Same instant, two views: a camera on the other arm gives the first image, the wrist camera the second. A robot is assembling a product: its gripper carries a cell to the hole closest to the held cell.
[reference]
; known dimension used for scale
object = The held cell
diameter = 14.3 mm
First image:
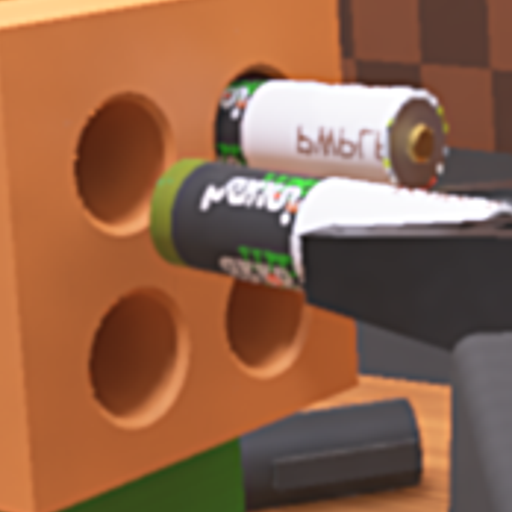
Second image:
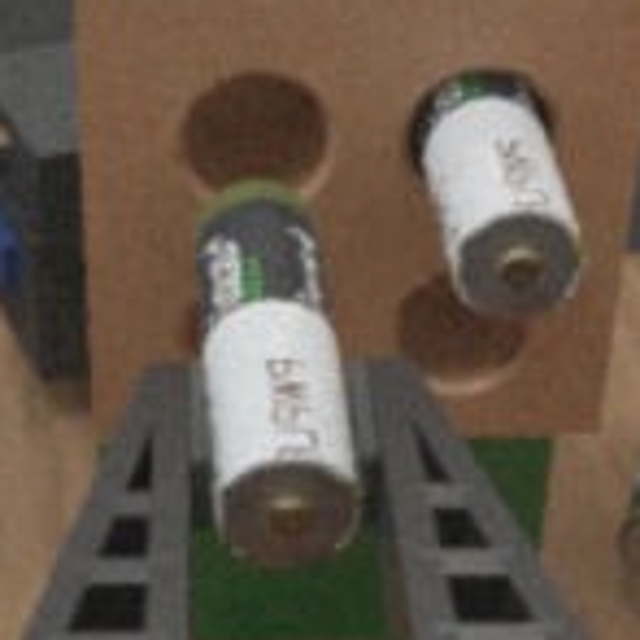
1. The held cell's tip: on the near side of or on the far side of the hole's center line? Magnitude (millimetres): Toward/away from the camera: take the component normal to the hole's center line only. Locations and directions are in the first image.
Far side, 1 mm
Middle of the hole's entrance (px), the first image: (126, 163)
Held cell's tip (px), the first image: (183, 212)
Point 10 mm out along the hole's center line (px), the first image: (180, 168)
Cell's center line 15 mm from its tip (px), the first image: (271, 227)
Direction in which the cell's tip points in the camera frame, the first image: [-0.79, -0.08, 0.61]
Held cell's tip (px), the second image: (255, 232)
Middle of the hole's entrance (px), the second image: (256, 145)
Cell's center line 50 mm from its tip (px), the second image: (288, 514)
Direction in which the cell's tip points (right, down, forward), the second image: [-0.04, -0.63, 0.78]
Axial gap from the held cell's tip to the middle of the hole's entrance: 11 mm
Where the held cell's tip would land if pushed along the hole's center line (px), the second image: (251, 187)
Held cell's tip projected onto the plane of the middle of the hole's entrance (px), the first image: (126, 205)
